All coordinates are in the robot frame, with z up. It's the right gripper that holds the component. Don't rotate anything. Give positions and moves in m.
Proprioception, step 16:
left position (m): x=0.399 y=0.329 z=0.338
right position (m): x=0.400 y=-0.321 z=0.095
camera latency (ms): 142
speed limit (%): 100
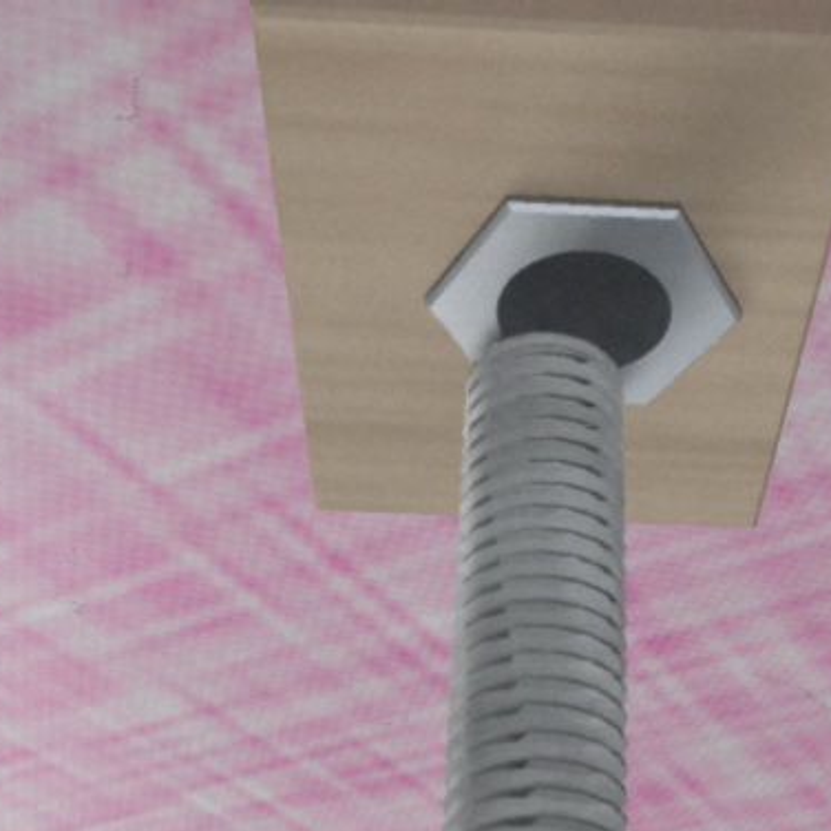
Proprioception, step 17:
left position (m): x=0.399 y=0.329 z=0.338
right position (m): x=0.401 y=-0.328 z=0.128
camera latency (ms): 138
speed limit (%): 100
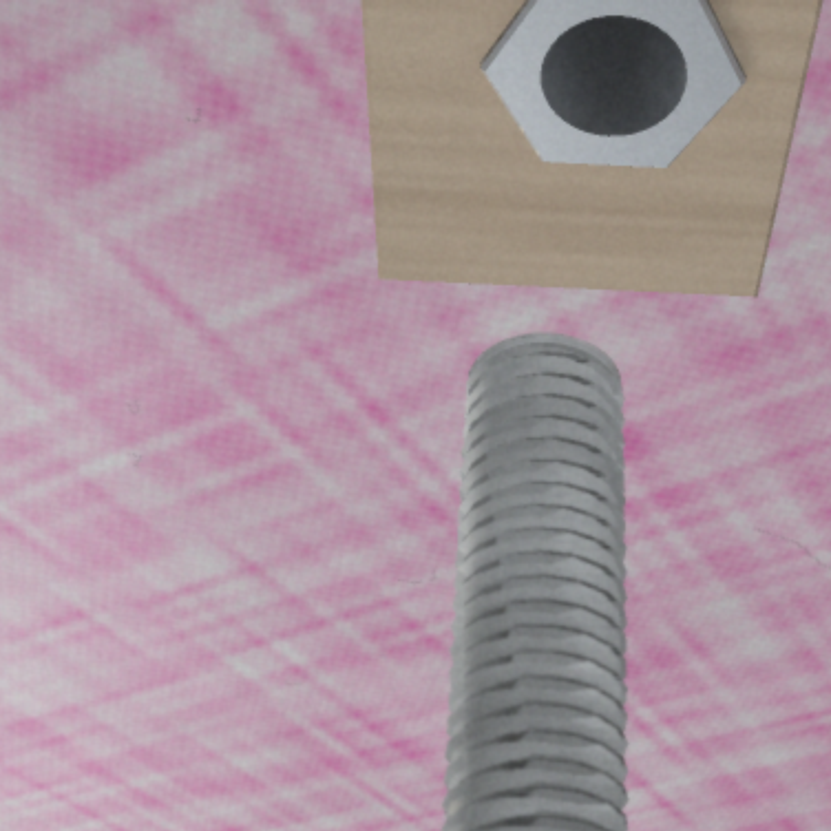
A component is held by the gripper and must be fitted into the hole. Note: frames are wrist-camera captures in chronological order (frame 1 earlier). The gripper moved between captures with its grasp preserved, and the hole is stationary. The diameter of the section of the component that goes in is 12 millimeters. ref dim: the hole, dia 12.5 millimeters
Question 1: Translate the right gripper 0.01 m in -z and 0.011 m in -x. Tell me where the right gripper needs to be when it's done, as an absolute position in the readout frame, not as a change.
x=0.390 y=-0.328 z=0.118
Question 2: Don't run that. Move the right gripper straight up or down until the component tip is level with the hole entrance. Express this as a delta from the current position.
x=0.000 y=0.000 z=-0.033
